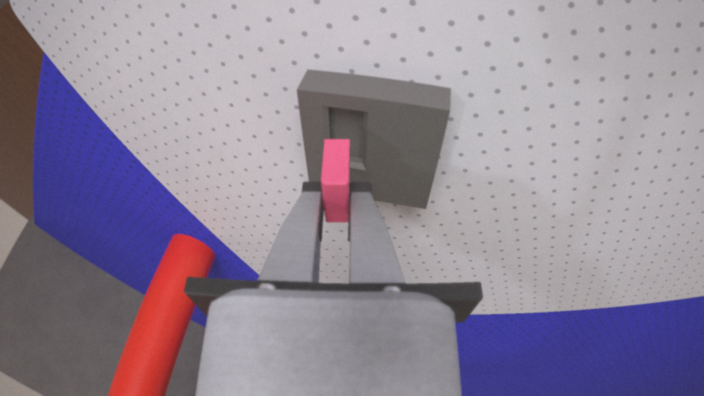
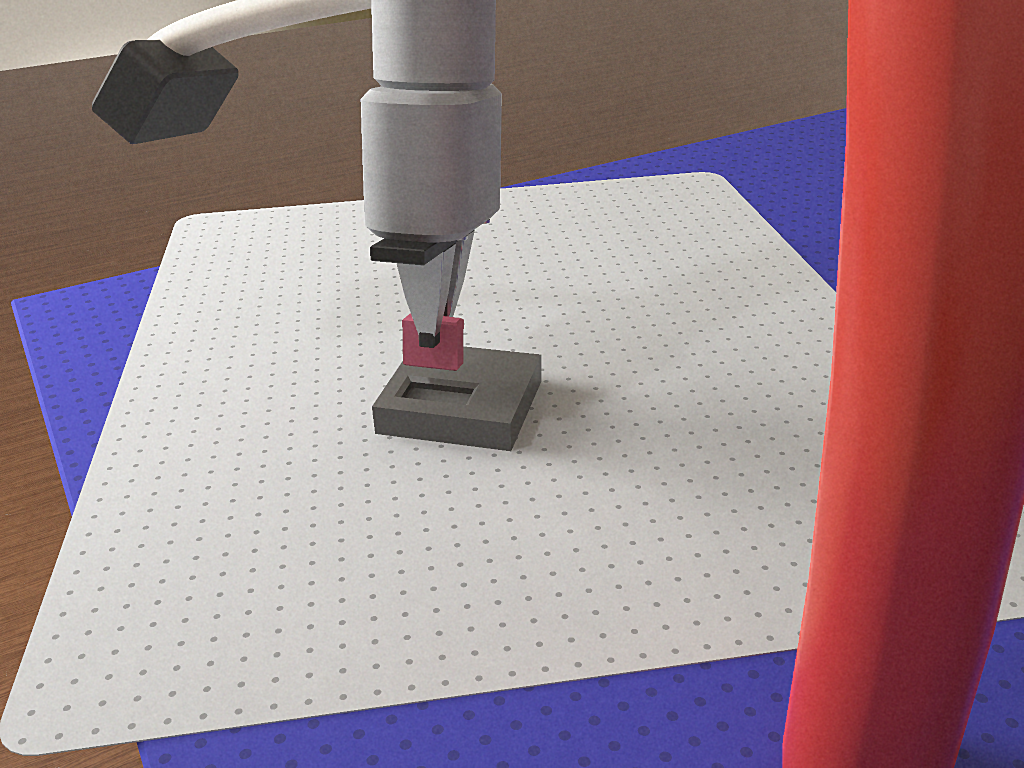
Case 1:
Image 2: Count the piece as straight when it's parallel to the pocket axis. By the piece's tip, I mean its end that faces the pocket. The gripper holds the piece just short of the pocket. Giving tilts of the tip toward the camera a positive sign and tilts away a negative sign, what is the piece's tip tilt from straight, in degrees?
+11°
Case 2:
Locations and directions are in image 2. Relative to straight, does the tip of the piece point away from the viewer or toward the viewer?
toward
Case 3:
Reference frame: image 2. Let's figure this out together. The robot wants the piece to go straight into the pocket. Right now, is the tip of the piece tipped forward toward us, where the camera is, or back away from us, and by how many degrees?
Forward toward us, 11 degrees.
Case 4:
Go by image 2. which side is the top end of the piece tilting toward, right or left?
right
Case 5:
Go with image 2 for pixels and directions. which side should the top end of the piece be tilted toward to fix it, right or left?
left
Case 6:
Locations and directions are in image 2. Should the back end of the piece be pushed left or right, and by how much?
Left, 4°
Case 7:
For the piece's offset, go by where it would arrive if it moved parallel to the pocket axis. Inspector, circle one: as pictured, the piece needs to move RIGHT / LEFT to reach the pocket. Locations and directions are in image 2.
Right
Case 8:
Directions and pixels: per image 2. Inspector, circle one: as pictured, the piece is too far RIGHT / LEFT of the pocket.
Left
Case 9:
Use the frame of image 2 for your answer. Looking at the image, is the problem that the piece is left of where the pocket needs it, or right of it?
It's left of it.
